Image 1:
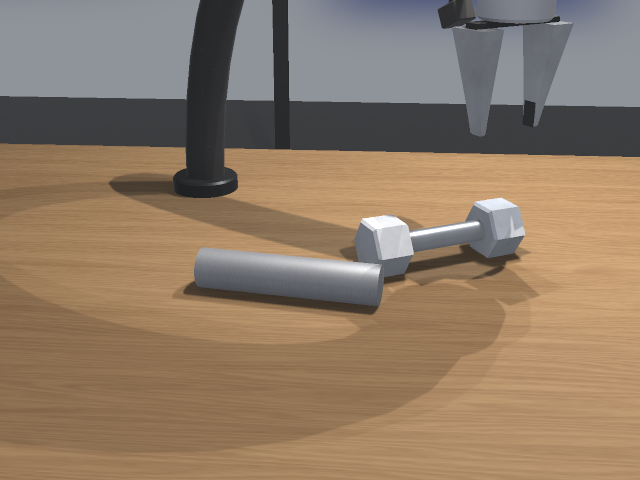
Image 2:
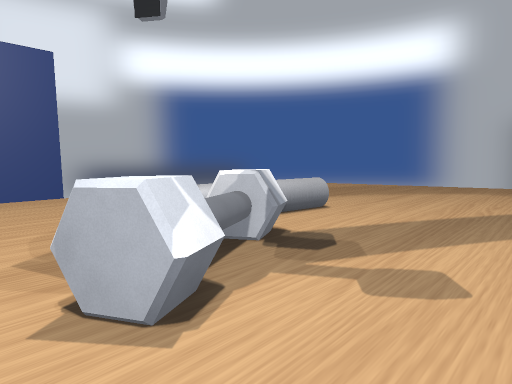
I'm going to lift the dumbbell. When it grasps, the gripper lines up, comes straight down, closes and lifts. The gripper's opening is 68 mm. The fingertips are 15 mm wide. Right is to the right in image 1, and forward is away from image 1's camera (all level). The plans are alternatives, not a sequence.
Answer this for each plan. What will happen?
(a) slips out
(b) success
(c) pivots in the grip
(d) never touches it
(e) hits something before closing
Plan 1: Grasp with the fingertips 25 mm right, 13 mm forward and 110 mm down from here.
e
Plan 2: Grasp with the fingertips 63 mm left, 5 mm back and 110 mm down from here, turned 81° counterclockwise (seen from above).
a
